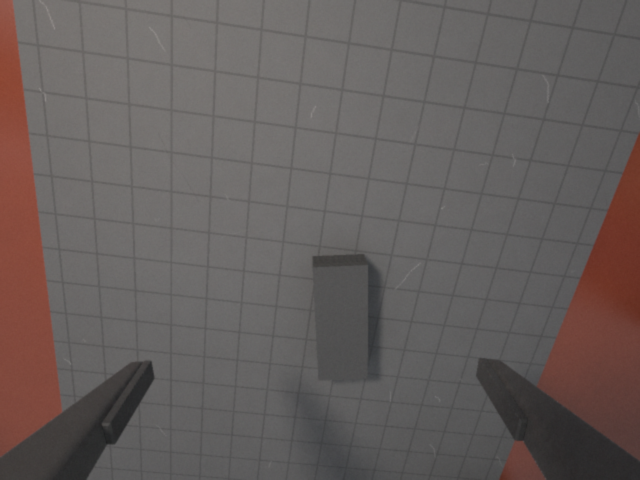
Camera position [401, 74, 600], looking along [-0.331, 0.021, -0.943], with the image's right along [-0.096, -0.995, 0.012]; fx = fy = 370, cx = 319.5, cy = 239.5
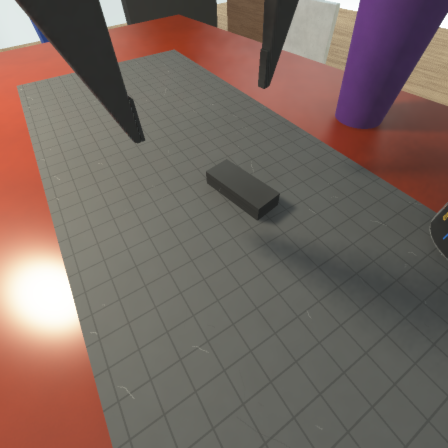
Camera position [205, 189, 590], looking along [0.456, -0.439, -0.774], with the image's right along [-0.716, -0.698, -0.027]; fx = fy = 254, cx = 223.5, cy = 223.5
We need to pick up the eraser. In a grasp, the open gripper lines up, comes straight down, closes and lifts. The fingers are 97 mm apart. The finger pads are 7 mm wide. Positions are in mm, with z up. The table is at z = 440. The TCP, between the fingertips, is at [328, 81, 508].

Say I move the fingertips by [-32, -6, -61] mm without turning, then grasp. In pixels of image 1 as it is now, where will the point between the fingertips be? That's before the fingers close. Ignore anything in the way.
[333, 338]

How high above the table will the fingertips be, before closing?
7 mm

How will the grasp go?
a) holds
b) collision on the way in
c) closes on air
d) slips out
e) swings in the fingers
a

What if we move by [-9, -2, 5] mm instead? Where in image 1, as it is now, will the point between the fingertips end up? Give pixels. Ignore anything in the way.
[326, 403]

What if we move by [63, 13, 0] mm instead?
[236, 162]

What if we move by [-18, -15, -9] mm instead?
[366, 389]

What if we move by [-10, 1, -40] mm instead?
[316, 324]

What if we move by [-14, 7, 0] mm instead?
[299, 405]

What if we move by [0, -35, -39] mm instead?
[404, 295]

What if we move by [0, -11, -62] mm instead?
[340, 276]

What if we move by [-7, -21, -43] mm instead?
[367, 308]
